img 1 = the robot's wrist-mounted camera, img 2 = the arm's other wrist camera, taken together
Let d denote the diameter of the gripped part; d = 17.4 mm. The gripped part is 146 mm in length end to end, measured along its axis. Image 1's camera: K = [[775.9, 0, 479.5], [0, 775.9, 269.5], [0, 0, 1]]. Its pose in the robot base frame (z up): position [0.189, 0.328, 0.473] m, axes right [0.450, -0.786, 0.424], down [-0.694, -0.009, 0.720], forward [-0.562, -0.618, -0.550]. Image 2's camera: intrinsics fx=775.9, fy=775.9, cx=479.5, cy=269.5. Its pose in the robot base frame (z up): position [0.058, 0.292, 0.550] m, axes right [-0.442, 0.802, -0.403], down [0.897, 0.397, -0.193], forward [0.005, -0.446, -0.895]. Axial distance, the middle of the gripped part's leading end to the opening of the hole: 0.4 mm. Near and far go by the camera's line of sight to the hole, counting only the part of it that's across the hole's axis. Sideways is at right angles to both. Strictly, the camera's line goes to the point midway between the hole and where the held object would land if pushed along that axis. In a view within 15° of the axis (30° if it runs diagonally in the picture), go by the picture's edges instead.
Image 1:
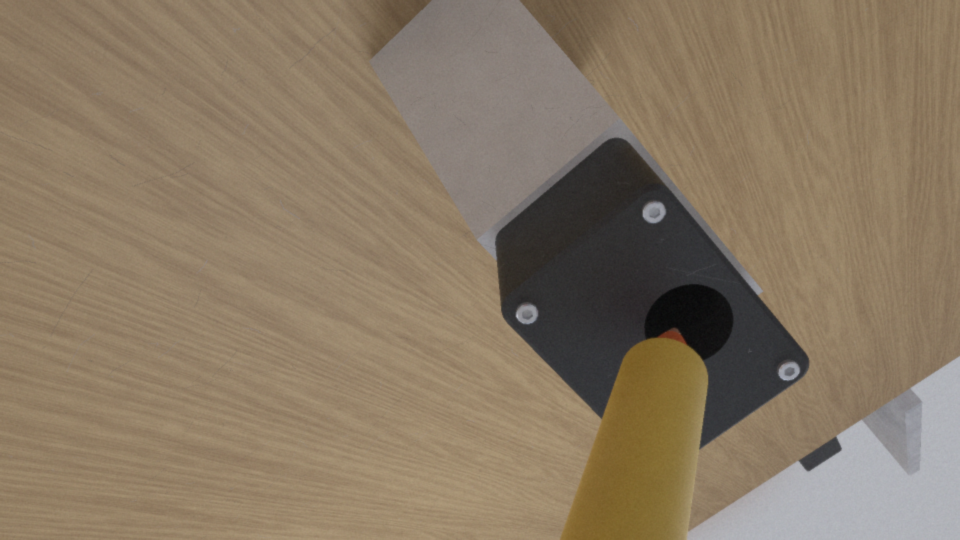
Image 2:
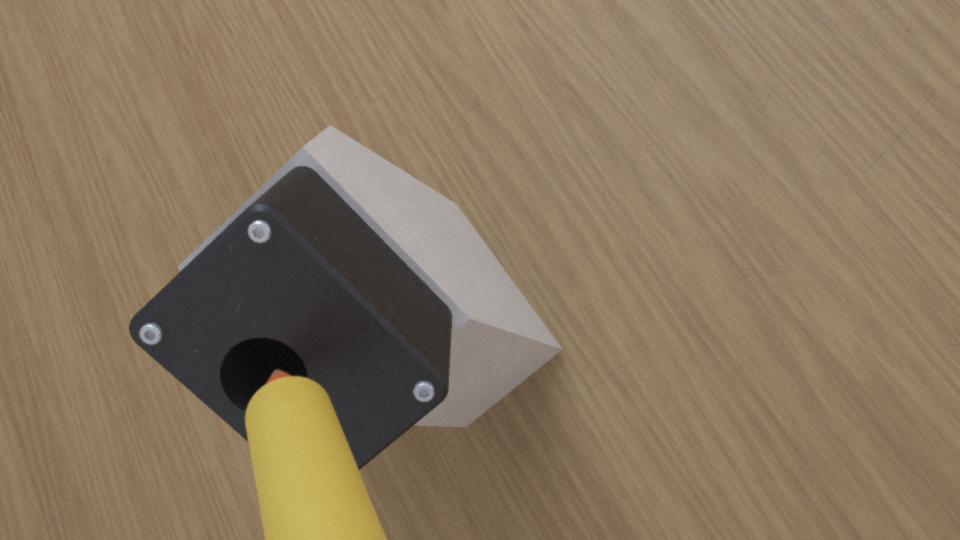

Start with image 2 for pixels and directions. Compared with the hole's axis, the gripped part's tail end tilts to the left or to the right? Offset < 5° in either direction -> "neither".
Right
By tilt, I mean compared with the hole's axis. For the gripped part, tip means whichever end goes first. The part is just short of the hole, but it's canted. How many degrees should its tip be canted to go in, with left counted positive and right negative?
-17°
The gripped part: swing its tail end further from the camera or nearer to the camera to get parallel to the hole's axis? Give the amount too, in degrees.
Further, 10°
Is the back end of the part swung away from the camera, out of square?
No
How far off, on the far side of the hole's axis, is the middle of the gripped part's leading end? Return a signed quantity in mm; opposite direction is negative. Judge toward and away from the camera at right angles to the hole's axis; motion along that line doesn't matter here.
-2.8
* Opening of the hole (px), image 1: [688, 325]
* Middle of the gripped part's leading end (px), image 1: [674, 331]
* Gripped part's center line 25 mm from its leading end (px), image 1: [661, 385]
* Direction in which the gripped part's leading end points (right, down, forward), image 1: [0.32, -0.36, 0.88]
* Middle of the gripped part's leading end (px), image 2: [277, 373]
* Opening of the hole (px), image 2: [264, 377]
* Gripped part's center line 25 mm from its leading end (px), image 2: [291, 423]
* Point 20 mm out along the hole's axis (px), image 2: [239, 420]
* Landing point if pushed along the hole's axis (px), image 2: [277, 372]
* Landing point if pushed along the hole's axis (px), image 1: [673, 330]
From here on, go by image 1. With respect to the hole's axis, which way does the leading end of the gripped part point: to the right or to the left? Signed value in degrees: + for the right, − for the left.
17
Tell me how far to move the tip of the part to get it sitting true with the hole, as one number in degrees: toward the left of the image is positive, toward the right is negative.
17°
